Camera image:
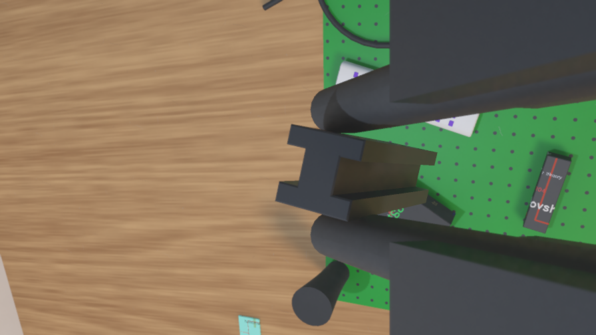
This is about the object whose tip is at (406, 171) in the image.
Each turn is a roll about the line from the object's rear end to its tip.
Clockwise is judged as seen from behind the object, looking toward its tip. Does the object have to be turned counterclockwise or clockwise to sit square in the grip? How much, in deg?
Counterclockwise, 13.0°
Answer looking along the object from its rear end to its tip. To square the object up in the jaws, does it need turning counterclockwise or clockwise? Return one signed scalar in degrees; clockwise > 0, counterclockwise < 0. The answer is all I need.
-13.0
